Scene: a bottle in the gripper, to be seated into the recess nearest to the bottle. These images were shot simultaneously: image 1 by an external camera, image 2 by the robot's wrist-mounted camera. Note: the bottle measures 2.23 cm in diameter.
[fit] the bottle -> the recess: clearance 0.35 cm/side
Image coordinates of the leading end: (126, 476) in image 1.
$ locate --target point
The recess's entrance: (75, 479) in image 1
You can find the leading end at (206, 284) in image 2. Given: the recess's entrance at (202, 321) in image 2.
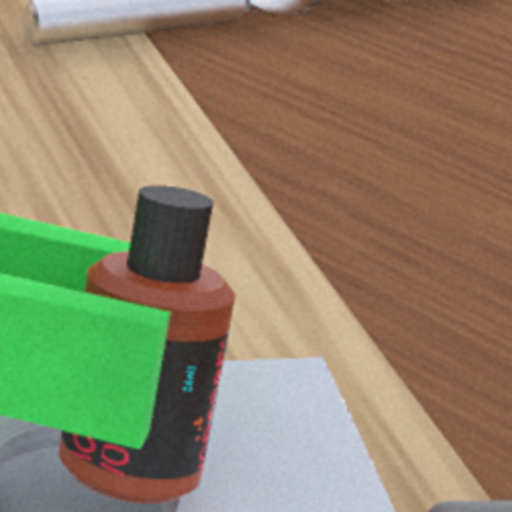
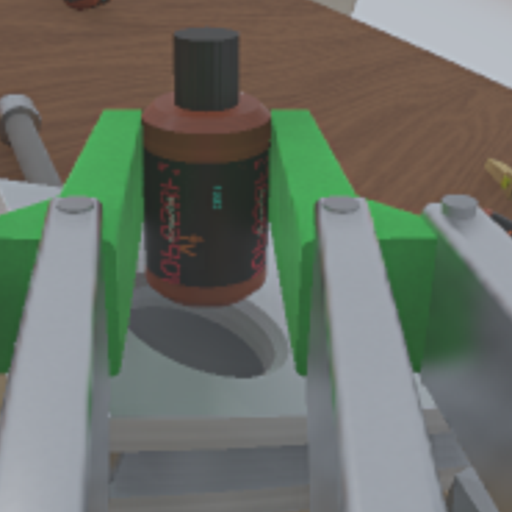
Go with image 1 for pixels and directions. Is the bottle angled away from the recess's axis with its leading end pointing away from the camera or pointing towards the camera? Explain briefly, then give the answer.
If it were straight, the bottle would be seen about 46° from end-on
It's seen about 65° from end-on
Its rear end leans 65 - 46 = 19° away from the camera, so its leading end points towards the camera
Answer: Towards

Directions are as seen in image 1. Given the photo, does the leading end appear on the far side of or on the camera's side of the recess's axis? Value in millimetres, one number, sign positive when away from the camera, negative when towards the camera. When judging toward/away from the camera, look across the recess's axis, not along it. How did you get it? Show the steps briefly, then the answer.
Image 1: leading end at (126, 476), recess at (75, 479)
Image 2: leading end at (206, 284), recess at (202, 321)
Let g be the gap along the axis, d the offset away from image 1's camera, and s the offset to the right in image 1
s ≈ 8.0 mm
In image 1 it looks 1.6 mm out along the axis: 0.72 g + 0.7 d - 0.01 s = 1.6
In image 2 it looks 6.6 mm out along the axis: 0.88 g - 0.17 d + 0.44 s = 6.6
Solving: g = 3.3 mm, d = -1.0 mm
Answer: -1.0
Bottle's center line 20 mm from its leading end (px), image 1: (147, 359)
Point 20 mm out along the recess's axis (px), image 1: (83, 385)
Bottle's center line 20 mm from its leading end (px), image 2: (206, 183)
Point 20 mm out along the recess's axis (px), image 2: (241, 224)
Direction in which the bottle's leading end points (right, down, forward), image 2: [0.00, 0.95, 0.30]
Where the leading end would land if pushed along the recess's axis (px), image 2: (200, 298)
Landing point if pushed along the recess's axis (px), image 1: (125, 491)
